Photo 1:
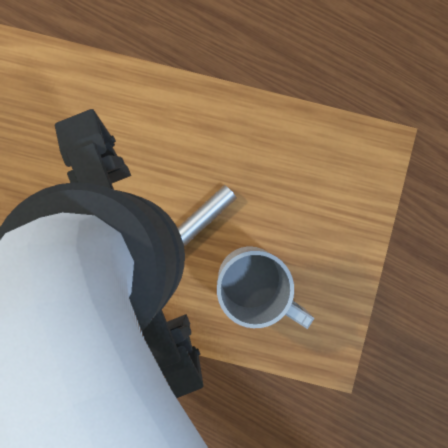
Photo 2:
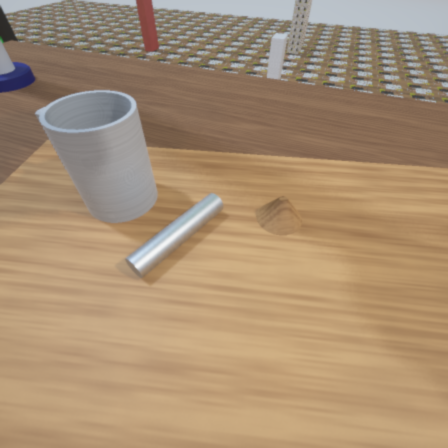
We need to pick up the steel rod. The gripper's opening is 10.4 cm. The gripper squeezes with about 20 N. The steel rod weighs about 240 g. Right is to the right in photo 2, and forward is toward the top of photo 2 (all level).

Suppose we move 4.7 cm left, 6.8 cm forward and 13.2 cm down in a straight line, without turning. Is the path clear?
Yes.
